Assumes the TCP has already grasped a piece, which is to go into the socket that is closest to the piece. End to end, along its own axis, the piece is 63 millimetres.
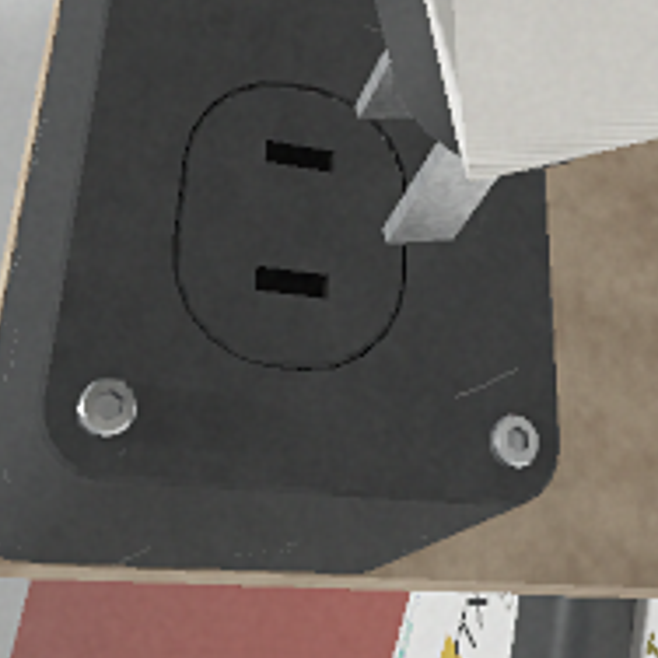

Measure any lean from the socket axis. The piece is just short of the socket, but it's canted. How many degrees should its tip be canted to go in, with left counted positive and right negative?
+4°
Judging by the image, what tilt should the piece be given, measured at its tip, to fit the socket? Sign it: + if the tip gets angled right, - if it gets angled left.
-4°
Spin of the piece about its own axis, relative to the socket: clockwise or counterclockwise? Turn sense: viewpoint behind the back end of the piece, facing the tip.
counterclockwise
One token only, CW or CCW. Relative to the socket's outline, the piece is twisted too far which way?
CCW
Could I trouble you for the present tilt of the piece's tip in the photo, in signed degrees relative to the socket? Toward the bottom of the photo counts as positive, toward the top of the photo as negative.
+8°
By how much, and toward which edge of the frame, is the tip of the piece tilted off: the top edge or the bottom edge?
8° toward the bottom edge
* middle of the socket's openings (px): (296, 217)
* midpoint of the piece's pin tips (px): (401, 172)
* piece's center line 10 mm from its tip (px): (439, 112)
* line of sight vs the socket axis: 28 deg
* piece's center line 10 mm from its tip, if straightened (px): (447, 127)
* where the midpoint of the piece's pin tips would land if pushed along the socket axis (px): (352, 221)
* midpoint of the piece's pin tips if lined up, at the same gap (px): (342, 167)
